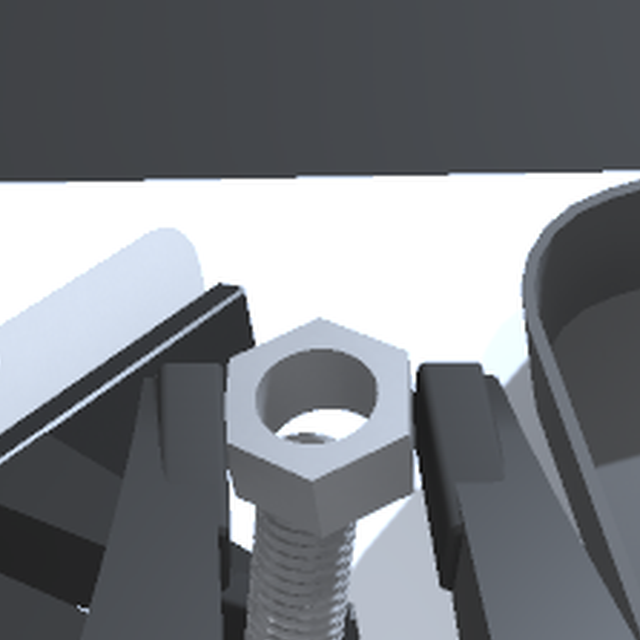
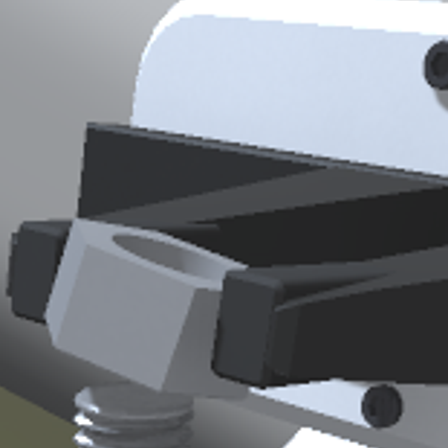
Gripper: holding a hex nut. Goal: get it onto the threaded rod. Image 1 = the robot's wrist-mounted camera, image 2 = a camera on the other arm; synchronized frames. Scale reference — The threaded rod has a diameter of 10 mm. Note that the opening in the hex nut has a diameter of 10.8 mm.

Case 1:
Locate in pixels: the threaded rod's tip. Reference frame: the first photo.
(311, 463)

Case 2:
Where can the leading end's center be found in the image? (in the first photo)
(326, 455)

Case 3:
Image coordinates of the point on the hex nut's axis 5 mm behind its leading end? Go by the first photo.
(320, 420)

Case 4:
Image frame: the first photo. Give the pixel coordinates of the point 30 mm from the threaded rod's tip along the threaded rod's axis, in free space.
(340, 182)

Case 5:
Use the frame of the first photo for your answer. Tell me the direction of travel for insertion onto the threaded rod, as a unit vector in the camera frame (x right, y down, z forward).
[-0.02, 0.82, 0.58]

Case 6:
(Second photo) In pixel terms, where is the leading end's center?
(141, 359)

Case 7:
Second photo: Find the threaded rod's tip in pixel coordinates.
(134, 395)

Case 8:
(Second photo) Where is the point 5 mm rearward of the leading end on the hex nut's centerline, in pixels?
(161, 300)

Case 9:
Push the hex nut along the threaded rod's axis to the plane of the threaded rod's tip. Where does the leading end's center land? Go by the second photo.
(140, 389)

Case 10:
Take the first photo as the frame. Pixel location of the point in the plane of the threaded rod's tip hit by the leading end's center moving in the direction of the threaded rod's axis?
(323, 475)

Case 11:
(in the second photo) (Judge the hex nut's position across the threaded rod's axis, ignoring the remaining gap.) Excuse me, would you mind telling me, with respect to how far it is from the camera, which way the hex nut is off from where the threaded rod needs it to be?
Too far from the camera

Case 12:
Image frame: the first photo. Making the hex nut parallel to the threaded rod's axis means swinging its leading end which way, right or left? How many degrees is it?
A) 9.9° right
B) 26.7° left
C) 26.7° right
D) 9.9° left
D

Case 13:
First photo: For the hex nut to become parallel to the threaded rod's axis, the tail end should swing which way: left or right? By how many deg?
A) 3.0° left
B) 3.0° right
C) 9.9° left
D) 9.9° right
D

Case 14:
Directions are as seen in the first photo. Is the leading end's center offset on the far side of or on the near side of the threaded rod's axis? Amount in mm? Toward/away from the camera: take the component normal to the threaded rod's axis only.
near side, 1.5 mm

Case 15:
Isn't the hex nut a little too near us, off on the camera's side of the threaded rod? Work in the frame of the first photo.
Yes

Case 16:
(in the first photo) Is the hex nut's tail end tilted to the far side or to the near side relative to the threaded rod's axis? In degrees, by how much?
near side, 13.1°
